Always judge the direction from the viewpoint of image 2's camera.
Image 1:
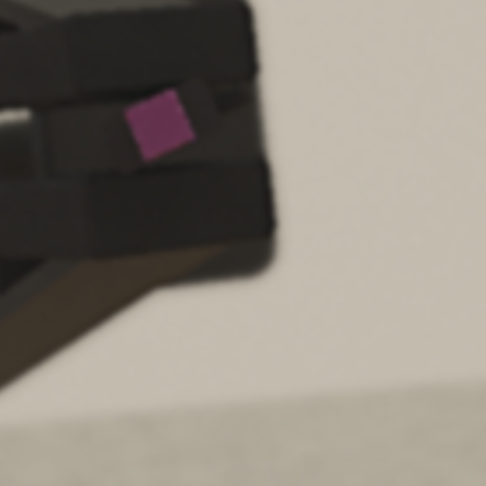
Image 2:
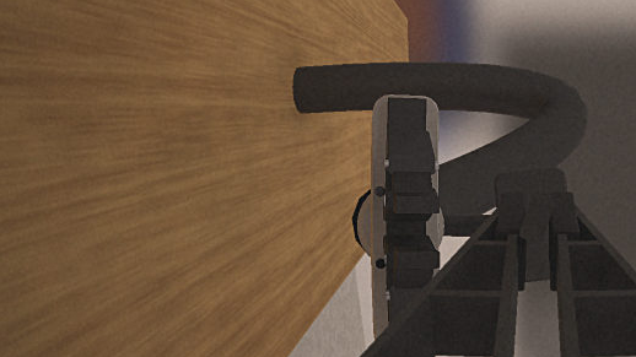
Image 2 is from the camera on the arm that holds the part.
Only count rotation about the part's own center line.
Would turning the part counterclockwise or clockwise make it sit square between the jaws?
Counterclockwise
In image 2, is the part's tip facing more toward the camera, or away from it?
Away
